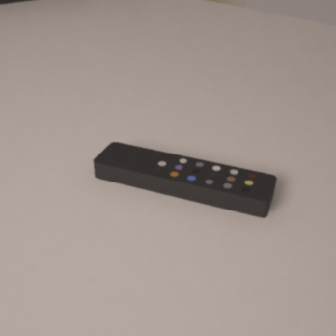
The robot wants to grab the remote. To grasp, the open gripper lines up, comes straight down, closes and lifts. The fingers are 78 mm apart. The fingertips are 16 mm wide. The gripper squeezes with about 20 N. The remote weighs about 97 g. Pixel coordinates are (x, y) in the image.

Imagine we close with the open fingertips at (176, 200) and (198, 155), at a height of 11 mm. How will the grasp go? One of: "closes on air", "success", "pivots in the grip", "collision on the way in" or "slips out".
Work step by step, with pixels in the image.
Way in: clear.
The fingers overlap it by 6 mm from their tips.
Width at the pads: 43 mm
Once gripped, the pads press on it head-on.
Weight: about 97 g
Center of mass: (182, 176), 6 mm horizontally from the middle of where it's gripped
The pads can hold that.
Answer: success
